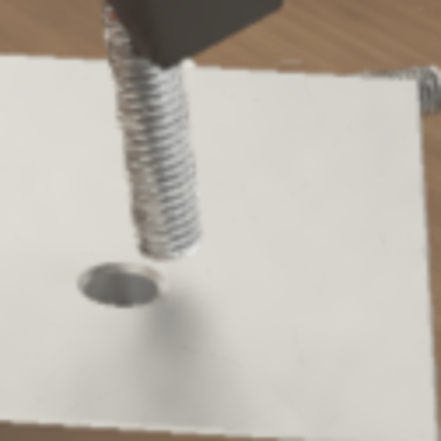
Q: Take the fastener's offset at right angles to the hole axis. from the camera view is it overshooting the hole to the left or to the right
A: to the right
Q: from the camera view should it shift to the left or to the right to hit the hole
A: to the left
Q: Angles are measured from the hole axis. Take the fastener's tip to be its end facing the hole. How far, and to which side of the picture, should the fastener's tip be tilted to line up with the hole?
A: 8° to the left
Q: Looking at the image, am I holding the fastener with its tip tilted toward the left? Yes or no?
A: No
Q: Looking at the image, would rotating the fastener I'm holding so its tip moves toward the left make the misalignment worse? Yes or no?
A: No
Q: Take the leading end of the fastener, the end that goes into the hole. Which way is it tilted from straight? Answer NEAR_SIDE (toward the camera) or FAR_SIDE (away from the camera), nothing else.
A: FAR_SIDE
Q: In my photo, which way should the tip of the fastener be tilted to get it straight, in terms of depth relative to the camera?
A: Toward the camera
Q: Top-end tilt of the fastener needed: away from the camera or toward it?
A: The top end needs tilting 7° away from the camera.
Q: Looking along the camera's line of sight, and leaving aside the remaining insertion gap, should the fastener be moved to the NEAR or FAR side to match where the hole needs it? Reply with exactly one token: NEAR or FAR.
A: NEAR
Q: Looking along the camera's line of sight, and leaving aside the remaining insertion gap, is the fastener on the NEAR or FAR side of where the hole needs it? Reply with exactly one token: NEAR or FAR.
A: FAR
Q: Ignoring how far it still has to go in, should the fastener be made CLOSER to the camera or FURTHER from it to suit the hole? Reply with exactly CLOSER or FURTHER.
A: CLOSER
